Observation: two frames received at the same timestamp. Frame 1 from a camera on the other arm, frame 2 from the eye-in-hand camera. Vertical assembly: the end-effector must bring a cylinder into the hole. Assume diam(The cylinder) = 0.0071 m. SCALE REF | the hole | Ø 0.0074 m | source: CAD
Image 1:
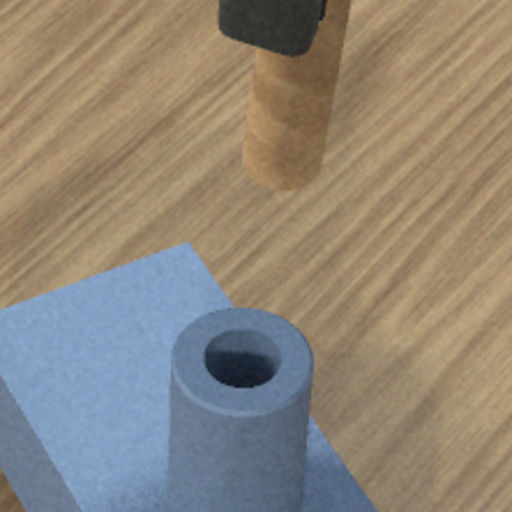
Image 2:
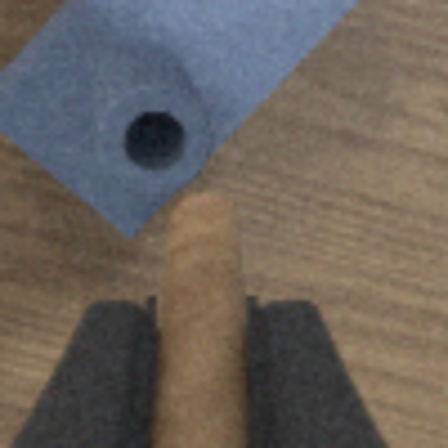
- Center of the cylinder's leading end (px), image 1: [281, 158]
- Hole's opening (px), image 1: [242, 358]
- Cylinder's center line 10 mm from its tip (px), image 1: [293, 88]
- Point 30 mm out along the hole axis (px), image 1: [255, 134]
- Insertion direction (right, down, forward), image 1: [-0.08, 0.69, 0.72]
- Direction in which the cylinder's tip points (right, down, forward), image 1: [-0.13, 0.58, 0.80]
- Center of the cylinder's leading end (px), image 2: [205, 224]
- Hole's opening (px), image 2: [155, 141]
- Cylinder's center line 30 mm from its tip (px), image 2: [201, 388]
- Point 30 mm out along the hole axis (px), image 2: [179, 227]
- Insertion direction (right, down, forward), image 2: [-0.16, -0.30, 0.94]
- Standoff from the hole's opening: 25 mm
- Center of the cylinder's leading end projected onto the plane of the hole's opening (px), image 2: [181, 154]
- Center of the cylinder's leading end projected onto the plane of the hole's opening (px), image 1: [269, 339]

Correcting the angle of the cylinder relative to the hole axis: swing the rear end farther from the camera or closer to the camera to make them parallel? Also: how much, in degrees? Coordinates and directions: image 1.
Farther, 8°

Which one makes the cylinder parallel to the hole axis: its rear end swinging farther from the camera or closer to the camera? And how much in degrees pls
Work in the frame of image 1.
Farther, 8°

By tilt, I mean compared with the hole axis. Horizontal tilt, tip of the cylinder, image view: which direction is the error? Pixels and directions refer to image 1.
Left

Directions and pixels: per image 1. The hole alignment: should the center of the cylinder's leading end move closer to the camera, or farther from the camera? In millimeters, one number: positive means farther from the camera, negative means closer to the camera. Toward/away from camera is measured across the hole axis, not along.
-2

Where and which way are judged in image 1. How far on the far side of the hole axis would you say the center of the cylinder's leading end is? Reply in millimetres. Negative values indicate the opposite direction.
+2

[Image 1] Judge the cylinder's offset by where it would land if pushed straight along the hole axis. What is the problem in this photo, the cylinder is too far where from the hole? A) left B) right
B

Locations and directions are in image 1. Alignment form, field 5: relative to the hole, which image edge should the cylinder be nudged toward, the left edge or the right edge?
Left edge
